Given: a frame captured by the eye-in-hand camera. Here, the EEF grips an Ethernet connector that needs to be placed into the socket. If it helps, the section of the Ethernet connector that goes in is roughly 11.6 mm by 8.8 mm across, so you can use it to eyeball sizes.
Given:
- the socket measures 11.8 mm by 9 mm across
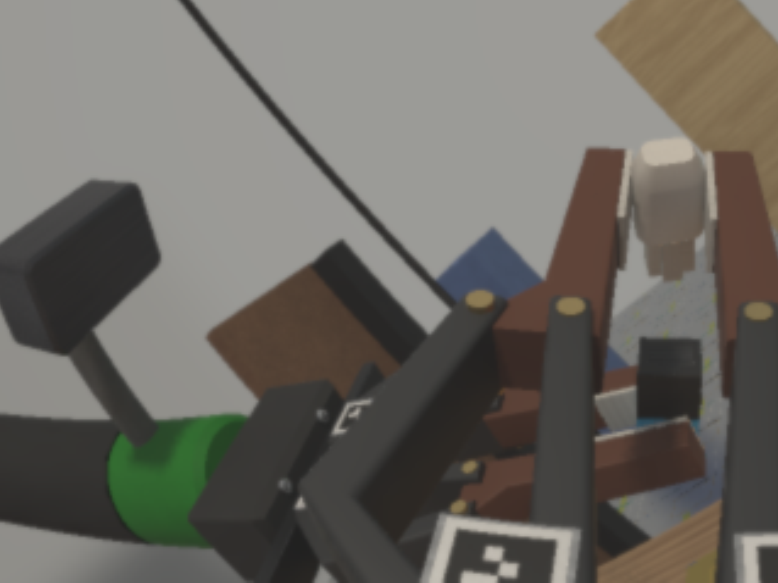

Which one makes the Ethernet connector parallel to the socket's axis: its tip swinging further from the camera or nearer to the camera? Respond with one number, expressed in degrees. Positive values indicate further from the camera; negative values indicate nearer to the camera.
-18

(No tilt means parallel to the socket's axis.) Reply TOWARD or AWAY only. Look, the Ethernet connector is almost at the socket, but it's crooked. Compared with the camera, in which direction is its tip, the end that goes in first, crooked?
AWAY

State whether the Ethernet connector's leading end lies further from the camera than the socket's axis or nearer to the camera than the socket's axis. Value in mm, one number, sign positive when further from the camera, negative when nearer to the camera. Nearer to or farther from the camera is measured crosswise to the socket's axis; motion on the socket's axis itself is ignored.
7.8

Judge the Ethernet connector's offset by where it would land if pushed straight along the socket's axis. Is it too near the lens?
No

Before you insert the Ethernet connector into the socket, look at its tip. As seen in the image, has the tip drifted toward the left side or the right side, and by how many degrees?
The right side, 2 degrees

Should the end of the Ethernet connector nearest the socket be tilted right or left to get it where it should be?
left

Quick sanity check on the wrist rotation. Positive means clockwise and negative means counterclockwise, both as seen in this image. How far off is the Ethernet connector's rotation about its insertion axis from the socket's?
-11°

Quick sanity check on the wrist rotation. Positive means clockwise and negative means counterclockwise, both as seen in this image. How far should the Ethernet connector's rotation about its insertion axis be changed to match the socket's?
11°

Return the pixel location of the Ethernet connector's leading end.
(669, 264)

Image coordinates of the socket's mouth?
(670, 355)

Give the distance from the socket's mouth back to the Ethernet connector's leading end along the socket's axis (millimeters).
23.8 mm

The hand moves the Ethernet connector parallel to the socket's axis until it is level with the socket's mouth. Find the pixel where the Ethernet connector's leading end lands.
(666, 337)

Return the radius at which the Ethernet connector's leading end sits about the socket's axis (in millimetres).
7.9 mm
